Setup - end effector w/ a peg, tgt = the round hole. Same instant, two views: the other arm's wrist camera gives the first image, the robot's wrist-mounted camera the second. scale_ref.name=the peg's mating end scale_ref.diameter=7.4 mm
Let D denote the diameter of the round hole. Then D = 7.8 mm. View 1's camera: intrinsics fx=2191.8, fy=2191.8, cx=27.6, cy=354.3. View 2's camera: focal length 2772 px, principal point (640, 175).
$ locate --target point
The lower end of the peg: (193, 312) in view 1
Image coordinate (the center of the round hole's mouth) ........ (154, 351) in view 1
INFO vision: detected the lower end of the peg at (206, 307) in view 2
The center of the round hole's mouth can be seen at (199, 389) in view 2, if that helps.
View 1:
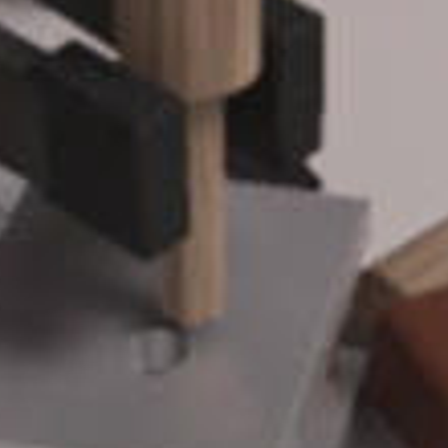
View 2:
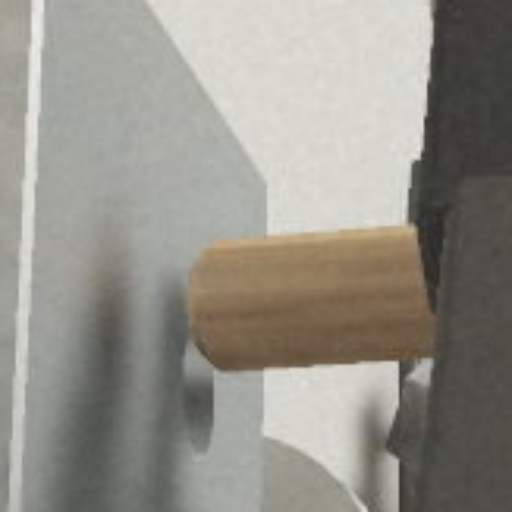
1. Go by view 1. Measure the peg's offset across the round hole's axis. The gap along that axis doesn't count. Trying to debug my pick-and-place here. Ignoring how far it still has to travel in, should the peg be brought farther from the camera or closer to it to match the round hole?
Closer

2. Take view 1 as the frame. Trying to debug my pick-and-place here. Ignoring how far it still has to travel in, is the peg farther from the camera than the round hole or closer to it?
Farther

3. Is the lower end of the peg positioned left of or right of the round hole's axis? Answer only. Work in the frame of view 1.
right

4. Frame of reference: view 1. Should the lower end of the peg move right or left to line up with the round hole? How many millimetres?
5 mm left

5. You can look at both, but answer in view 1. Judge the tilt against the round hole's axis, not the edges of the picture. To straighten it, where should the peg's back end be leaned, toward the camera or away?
It should be leaned toward the camera.

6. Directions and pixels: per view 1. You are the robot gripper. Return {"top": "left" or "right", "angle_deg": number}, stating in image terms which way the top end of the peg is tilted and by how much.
{"top": "right", "angle_deg": 2}

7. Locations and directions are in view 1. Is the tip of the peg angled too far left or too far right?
Too far left
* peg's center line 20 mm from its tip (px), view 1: (190, 162)
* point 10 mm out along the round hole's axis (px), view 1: (149, 286)
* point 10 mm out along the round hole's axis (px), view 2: (372, 382)
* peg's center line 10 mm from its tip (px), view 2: (378, 294)
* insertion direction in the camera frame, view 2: [-1.00, 0.05, 0.06]
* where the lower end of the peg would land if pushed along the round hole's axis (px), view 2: (176, 308)
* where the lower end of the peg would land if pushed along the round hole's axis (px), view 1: (193, 322)

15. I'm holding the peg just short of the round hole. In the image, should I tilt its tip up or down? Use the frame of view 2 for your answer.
Up
